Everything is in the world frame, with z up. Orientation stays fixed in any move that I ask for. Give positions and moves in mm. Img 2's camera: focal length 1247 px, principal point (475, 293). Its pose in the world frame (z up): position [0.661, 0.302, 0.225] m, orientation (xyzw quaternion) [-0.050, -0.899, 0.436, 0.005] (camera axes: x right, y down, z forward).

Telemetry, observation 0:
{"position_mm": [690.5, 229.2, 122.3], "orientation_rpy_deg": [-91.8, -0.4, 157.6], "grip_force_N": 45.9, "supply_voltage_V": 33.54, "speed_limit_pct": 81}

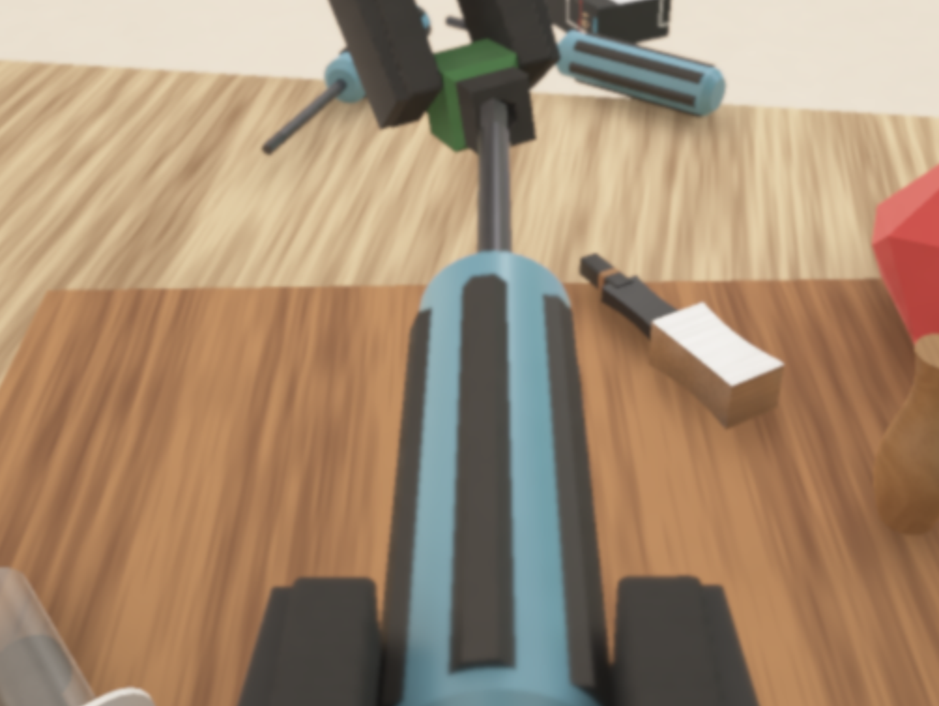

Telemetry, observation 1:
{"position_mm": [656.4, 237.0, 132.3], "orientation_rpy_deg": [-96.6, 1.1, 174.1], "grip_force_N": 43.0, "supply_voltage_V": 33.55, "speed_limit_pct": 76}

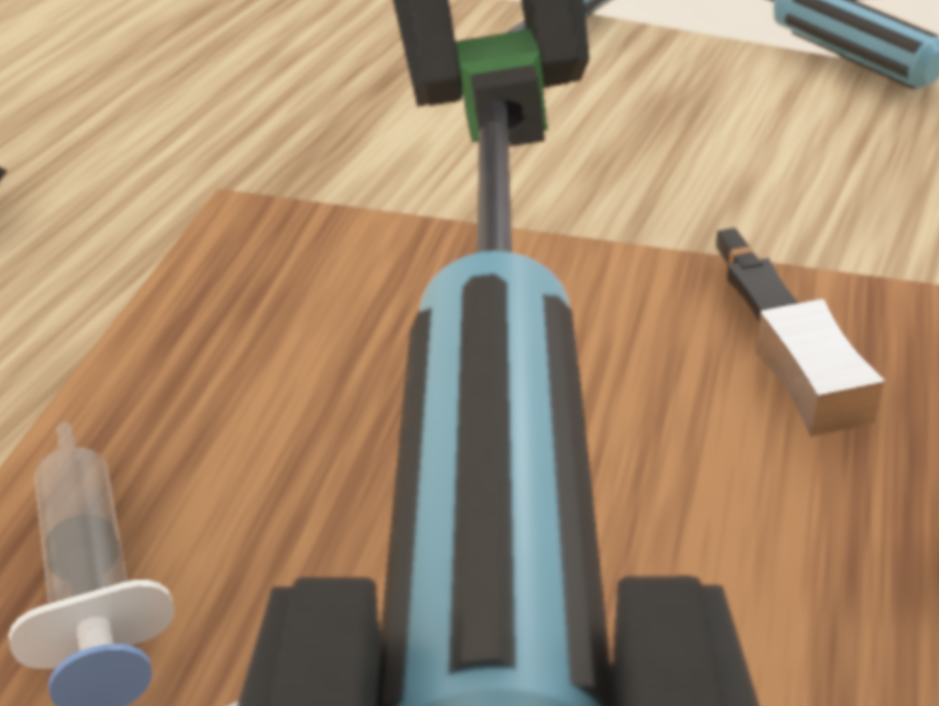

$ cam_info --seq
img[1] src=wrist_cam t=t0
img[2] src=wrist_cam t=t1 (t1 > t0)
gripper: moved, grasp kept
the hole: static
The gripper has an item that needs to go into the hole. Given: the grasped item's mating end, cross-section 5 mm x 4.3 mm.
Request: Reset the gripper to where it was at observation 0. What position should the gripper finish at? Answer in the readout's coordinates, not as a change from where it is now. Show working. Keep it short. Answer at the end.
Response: Now at [656.4, 237.0, 132.3]
Move by [34.1, -7.8, -10.0]
x: 656.4 + 34.1 = 690.5
y: 237.0 - 7.8 = 229.2
z: 132.3 - 10.0 = 122.3
Final answer: [690.5, 229.2, 122.3]
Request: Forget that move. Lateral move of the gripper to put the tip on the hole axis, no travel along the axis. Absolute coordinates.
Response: [653.2, 237.3, 130.1]
